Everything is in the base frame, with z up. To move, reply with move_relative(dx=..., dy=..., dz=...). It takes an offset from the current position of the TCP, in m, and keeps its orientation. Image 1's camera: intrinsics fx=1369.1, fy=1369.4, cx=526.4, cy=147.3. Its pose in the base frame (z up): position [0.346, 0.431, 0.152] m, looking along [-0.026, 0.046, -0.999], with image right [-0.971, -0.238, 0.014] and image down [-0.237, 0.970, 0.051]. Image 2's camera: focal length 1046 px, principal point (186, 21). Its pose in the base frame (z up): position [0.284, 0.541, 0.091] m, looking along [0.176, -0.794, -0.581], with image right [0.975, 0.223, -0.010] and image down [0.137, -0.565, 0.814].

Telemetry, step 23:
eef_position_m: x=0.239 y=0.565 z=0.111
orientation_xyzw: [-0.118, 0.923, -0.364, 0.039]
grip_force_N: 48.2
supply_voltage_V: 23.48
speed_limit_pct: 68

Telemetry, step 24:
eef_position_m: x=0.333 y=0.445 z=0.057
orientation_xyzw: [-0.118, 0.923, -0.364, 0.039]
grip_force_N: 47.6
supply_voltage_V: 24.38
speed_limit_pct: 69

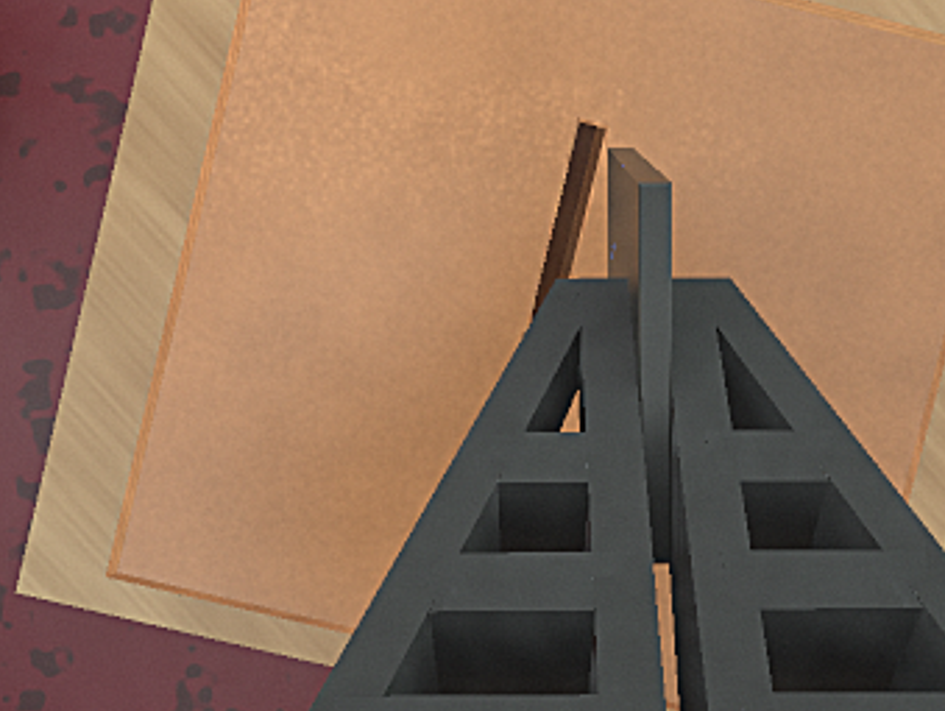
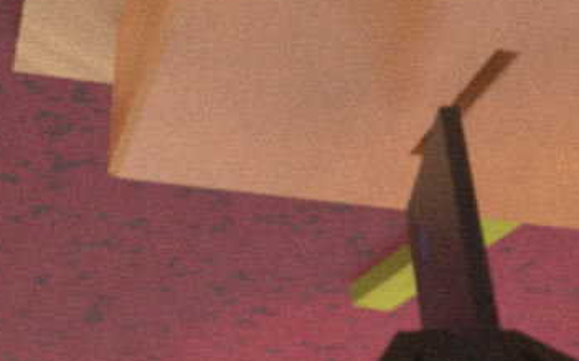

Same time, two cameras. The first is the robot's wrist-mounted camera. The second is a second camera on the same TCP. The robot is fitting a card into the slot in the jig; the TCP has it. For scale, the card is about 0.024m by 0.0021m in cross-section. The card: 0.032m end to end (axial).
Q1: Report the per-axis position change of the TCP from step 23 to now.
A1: x=0.094 y=-0.120 z=-0.054
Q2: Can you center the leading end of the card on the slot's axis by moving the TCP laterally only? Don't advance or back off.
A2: move_relative(dx=0.005, dy=-0.001, dz=0.000)
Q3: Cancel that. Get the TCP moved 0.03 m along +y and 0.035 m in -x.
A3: move_relative(dx=-0.035, dy=0.030, dz=0.000)
